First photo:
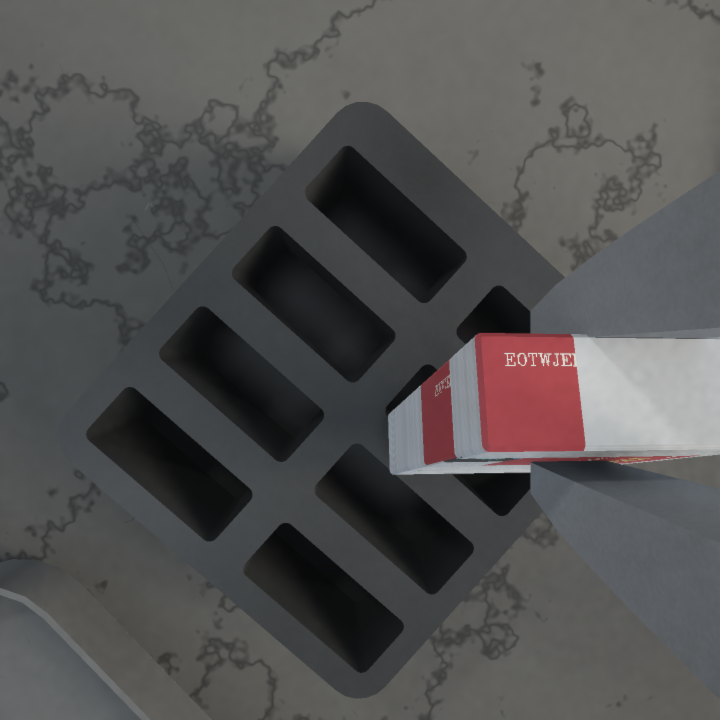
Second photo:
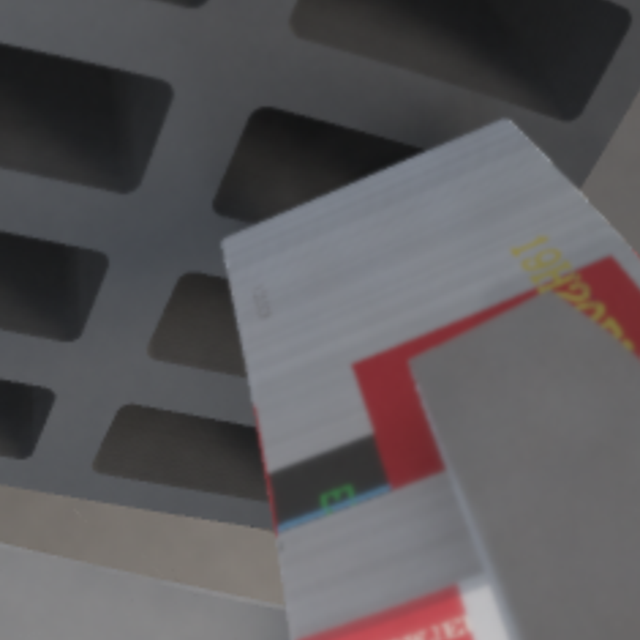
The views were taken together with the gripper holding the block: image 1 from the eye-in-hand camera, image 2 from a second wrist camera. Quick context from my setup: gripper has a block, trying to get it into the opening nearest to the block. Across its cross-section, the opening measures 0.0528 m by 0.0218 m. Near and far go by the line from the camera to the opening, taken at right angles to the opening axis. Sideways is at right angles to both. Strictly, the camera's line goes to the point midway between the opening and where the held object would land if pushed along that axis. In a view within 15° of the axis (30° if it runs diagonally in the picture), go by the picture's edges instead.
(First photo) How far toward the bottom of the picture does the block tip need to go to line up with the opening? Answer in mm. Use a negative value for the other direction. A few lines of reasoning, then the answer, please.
Tip at (468,442), opening at (465,440)
Gap along the axis ≈ 8.0 mm
Pushed straight in, it lands at (462,438)
Its miss has a component of 2.5 px toward the top of the picture
Scale that way ≈ 3.1 px/mm
Offset = 2.5 / 3.1 = 0.8 mm
Answer: 0.8
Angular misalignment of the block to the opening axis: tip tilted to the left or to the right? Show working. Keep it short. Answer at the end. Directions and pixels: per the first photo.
Tip at (468,442)
50 mm back along its center line: (534,421)
If it were straight, that would be at (520,483)
The difference has a component of 16.6 px to the right
At about 4.5 px/mm, that's 16.6 / 4.5 = 3.7 mm
Its tail end leans asin(3.7 / 50) = 4° that way, so its tip points to the left
Answer: Left
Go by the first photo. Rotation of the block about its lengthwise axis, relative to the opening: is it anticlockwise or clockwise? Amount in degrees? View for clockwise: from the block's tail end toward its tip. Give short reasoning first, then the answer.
Across its tip, its midline runs from (466,415) to (469,470)
Matched to the opening, that would run from (484,422) to (451,463)
So it's rolled about 42° anticlockwise
Answer: 42° anticlockwise
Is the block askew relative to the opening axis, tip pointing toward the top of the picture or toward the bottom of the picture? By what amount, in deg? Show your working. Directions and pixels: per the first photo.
Tip at (468,442)
50 mm back along its center line: (534,421)
If it were straight, that would be at (520,483)
The difference has a component of 59.9 px toward the top of the picture
At about 4.54 px/mm, that's 59.9 / 4.54 = 13.2 mm
Its tail end leans asin(13.2 / 50) = 15° that way, so its tip points toward the bottom of the picture
Answer: 15° down
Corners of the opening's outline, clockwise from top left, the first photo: (427,360), (547,469), (502,519), (381,411)
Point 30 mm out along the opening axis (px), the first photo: (490,460)
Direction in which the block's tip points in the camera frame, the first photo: [-0.11, 0.24, 0.96]
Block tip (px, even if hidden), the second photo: (383,227)
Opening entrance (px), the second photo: (379,197)
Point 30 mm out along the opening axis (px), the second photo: (424,328)
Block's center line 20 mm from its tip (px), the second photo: (414,284)
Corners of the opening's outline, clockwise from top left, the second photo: (254,102), (540,184), (480,280), (207,213)
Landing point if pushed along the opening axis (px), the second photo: (372,195)
